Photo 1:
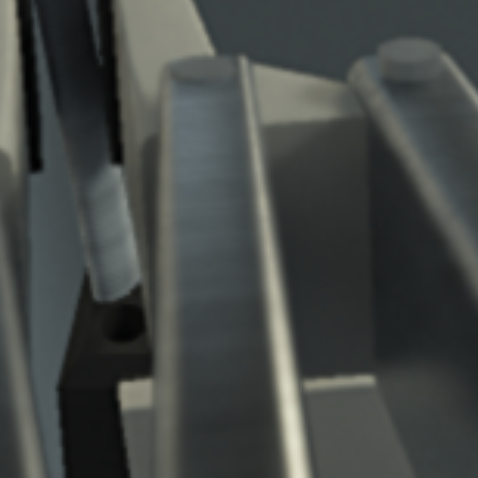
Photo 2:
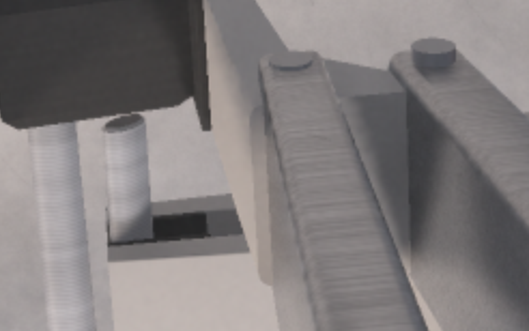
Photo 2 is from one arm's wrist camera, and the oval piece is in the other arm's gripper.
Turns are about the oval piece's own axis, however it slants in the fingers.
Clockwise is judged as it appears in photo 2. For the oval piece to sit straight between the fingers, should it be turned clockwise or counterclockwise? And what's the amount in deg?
clockwise, 30 degrees
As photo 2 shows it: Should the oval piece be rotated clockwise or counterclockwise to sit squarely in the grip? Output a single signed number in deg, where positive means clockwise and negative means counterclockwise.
+30
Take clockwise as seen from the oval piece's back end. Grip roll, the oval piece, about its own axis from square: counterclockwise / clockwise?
clockwise
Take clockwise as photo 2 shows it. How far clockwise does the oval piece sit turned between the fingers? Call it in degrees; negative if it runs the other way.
-30
